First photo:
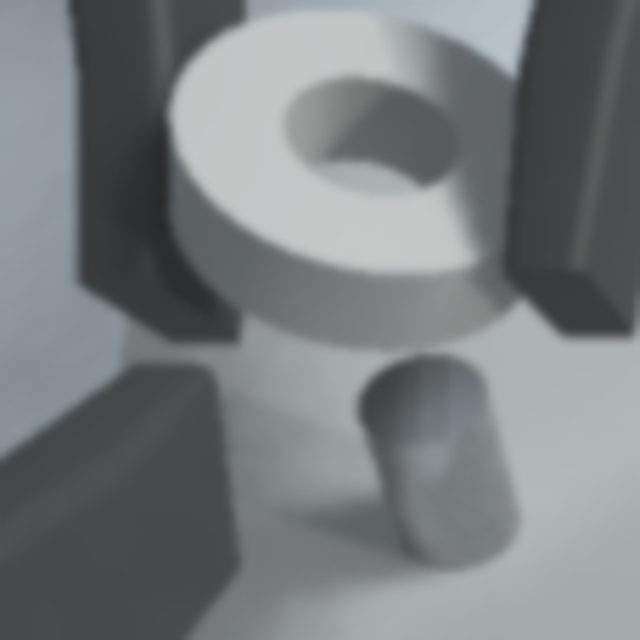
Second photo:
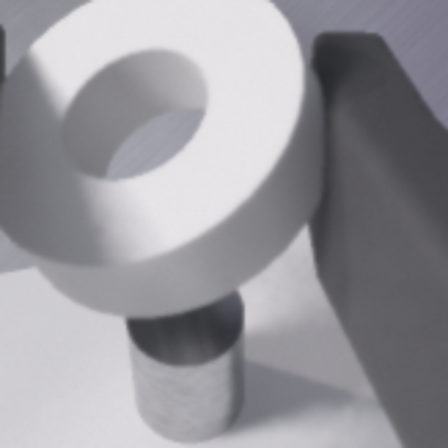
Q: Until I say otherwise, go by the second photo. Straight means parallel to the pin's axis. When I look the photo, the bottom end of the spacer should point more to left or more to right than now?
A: left

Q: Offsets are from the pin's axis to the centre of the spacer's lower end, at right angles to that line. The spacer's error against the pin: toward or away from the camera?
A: Away
